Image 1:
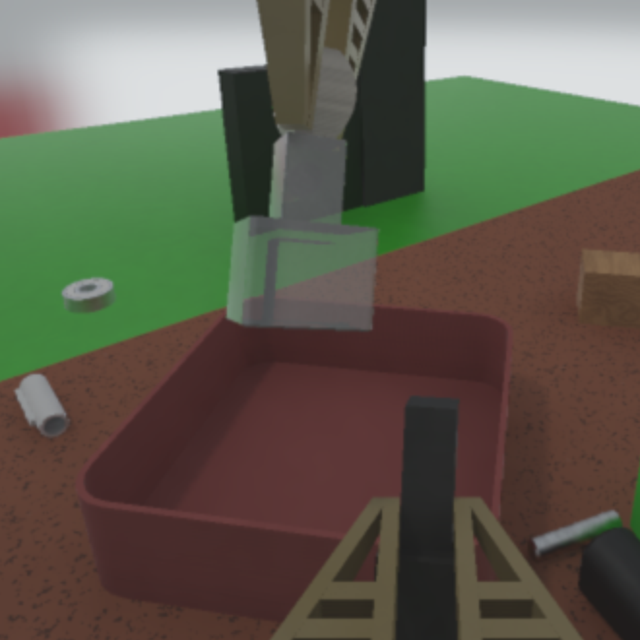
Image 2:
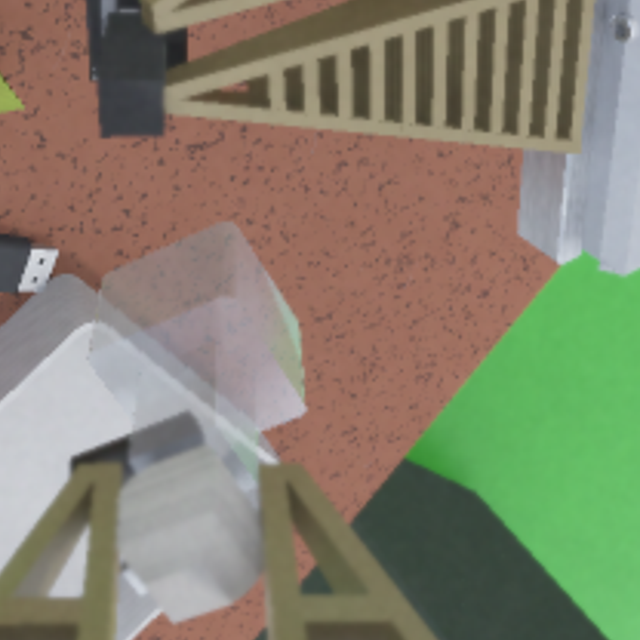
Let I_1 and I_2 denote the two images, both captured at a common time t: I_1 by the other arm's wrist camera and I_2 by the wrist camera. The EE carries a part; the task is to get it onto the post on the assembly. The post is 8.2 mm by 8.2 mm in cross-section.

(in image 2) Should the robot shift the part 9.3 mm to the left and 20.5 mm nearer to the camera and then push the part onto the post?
No. Tilt the part's tail end 3° to the right, pivoting on its leading end. Roll it 29° clockwise, as seen from its tail end. Then make that move, and push it straight on.
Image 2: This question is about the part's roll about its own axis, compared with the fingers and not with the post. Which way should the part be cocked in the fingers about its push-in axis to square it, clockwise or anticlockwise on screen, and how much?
clockwise, 29°
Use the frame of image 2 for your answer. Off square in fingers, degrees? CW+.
-29°
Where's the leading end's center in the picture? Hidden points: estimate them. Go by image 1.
[296, 324]
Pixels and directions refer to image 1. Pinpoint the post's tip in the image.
[433, 402]
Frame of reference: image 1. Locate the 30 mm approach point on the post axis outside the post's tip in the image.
[441, 217]
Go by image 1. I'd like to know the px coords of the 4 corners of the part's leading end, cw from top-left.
[225, 318], [338, 322], [374, 331], [242, 326]
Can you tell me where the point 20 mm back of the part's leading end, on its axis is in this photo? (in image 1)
[306, 194]
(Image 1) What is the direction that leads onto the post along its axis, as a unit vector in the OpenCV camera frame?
[-0.05, 1.00, -0.01]
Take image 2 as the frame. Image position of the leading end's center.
[201, 301]
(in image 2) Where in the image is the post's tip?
[130, 109]
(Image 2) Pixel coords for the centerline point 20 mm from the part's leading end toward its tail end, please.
[195, 415]
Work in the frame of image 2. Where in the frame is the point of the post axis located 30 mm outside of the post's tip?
[118, 247]
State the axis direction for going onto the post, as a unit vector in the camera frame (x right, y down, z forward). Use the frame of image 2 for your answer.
[0.00, -0.45, 0.89]
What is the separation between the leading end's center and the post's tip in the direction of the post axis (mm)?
12.2
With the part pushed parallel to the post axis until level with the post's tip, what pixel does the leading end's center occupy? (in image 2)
[199, 244]
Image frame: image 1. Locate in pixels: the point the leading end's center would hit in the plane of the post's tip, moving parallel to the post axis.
[292, 405]
